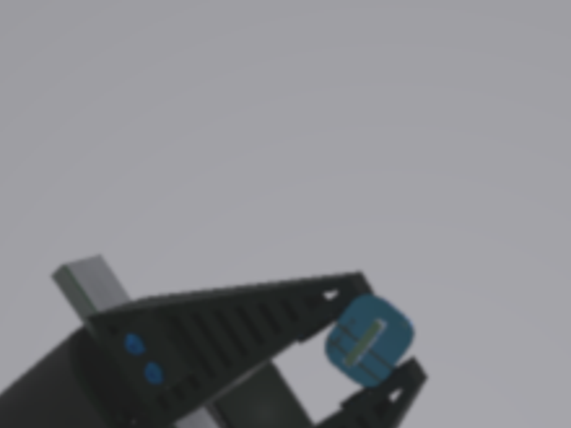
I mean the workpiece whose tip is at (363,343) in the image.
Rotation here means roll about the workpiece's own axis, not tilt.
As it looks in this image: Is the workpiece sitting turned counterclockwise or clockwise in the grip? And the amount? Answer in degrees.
19° counterclockwise

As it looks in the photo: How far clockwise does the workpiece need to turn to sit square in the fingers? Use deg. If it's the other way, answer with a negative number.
19

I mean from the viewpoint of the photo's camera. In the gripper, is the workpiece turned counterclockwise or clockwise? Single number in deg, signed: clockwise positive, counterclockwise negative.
-19
